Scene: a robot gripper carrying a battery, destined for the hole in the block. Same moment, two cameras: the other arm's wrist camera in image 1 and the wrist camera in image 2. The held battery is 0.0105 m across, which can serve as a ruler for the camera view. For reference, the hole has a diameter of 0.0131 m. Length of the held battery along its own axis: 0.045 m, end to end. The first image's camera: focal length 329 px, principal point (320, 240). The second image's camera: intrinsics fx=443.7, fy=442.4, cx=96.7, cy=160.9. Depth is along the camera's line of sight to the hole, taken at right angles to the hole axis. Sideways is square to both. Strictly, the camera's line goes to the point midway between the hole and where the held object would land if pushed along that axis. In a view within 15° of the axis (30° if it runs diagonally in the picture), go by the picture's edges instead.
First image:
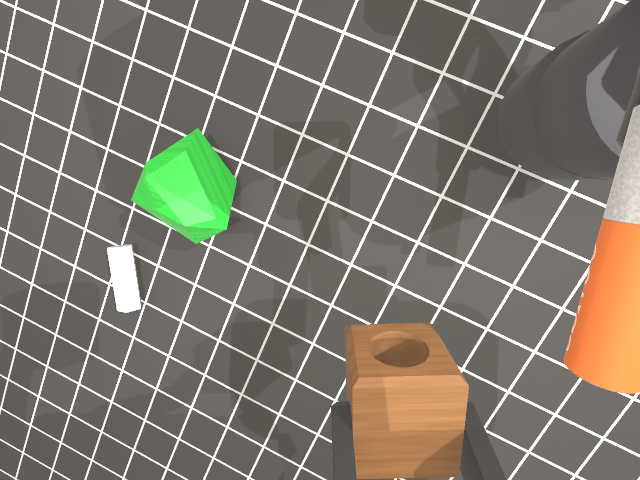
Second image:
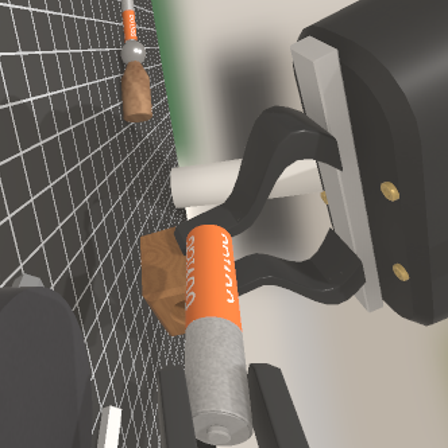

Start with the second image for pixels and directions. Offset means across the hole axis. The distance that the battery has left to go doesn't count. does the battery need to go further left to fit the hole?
yes
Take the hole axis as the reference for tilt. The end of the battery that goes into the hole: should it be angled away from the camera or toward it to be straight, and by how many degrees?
Toward the camera, 6°
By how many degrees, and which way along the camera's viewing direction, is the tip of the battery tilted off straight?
6° away from the camera
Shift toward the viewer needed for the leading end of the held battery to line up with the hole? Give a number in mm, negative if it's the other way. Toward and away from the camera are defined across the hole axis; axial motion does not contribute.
-34
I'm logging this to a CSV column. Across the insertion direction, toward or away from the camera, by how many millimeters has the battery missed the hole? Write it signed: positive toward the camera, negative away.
34
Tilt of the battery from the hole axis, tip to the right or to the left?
Right
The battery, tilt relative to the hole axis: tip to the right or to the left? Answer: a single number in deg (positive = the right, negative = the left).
6
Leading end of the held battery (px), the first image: (599, 374)
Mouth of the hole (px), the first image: (398, 347)
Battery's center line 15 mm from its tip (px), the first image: (624, 293)
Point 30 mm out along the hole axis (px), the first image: (402, 213)
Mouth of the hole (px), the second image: (192, 312)
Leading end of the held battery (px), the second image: (208, 240)
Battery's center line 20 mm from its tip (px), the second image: (212, 307)
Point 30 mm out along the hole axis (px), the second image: (208, 422)
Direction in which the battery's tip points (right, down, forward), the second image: [0.18, -0.53, 0.83]
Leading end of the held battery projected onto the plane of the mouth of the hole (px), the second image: (206, 229)
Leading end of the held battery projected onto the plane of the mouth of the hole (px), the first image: (595, 391)
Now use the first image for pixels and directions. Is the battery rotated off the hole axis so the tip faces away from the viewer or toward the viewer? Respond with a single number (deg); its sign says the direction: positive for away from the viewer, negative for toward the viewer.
-8
